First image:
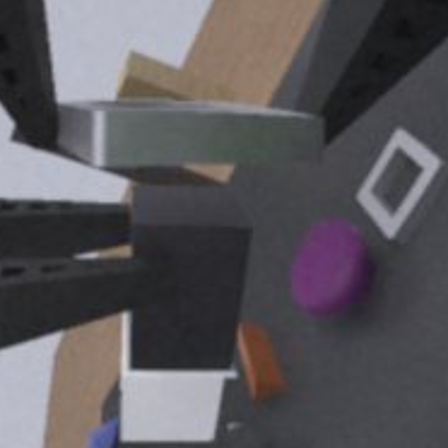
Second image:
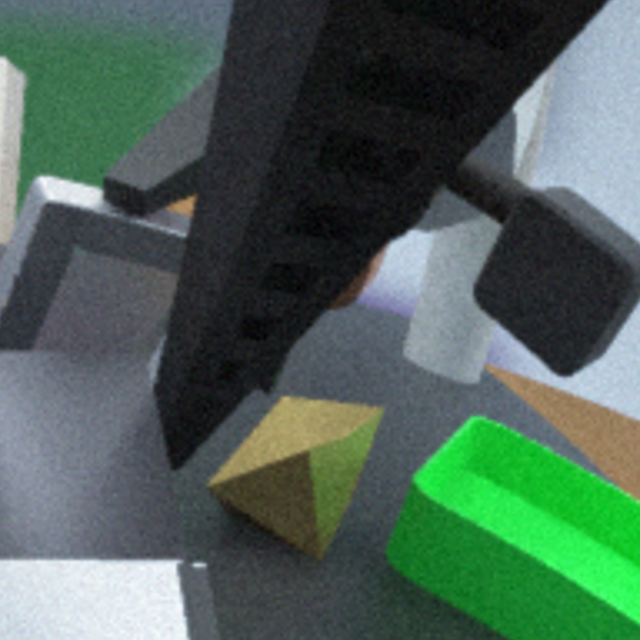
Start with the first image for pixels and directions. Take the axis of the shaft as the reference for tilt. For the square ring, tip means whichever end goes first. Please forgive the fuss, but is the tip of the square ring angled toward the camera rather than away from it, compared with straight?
Yes
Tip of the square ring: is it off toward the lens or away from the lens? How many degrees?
Toward the lens, 8°
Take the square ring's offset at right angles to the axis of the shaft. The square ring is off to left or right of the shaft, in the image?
Left
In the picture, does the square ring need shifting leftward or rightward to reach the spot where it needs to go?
It needs shifting rightward.
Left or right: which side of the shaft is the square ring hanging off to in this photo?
left
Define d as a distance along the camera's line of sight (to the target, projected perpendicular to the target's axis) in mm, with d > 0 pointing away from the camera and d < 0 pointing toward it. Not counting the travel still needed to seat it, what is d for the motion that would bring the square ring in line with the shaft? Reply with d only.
10.6
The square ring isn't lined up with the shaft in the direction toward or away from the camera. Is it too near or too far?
Too near
